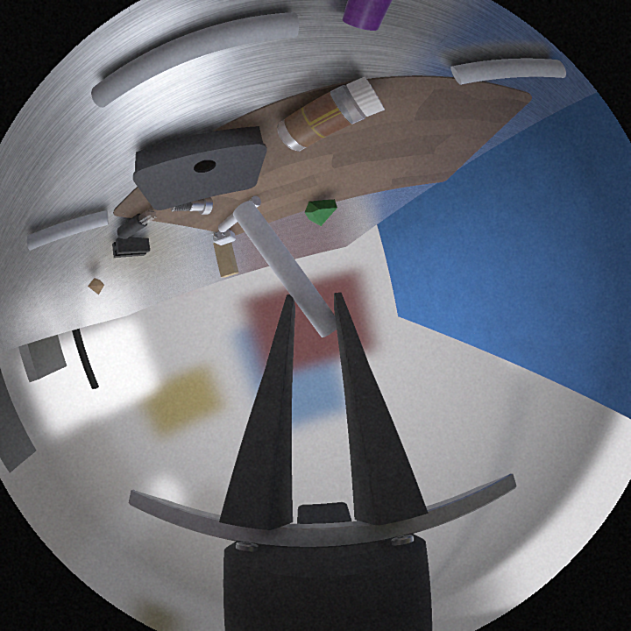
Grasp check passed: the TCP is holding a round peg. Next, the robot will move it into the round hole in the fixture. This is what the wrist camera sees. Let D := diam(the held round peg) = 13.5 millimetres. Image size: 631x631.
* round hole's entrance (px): (204, 166)
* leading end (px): (242, 208)
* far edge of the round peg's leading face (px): (243, 213)
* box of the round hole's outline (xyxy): [193, 159, 216, 172]
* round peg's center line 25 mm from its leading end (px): (266, 241)
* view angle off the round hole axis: 55 degrees
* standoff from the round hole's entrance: 4.4 cm
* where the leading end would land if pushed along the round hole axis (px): (231, 150)
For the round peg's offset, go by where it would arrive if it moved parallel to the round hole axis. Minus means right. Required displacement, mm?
19 mm
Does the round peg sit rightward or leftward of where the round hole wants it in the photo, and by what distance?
Rightward, 19 mm
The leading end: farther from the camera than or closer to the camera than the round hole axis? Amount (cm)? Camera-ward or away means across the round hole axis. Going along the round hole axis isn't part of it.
1.2 cm closer
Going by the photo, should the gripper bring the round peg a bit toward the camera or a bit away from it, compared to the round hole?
A bit away from the camera, 12 mm.
